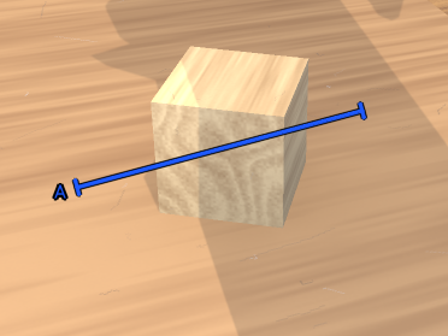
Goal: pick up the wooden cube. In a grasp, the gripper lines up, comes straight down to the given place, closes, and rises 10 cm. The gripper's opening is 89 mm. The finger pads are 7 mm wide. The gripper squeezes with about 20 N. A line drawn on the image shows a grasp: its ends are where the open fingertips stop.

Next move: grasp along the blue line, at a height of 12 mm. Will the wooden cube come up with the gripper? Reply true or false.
true
